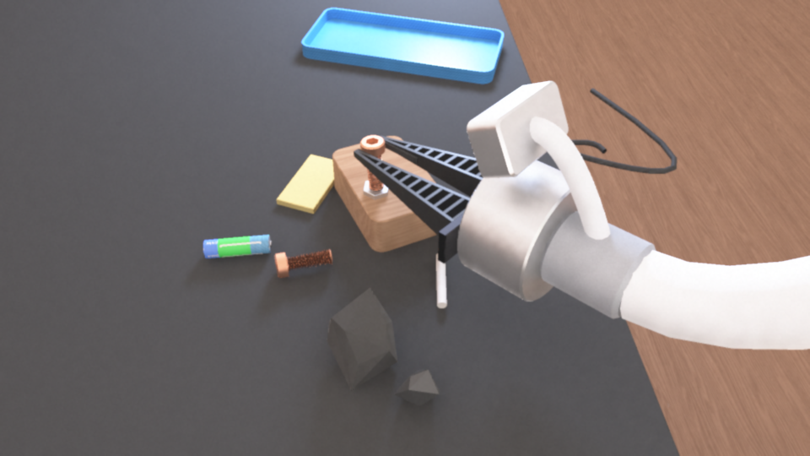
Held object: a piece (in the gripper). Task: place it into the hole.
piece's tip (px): (376, 186)
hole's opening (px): (376, 186)
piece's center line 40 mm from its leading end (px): (372, 143)
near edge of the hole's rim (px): (376, 191)
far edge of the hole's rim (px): (376, 181)
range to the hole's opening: 52.4 cm
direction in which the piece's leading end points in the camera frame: [0.04, 0.77, 0.64]
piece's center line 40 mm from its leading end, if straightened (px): (375, 146)
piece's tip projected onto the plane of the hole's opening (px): (376, 187)
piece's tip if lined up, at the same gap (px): (376, 185)

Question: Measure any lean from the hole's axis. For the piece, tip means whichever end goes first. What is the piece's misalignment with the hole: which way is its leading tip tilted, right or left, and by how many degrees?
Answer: Right, 3.0 degrees

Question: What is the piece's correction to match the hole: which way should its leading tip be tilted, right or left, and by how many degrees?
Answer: Left, 3.0 degrees

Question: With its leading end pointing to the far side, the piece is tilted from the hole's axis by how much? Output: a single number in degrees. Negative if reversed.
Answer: -4.8
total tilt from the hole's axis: 5.6°
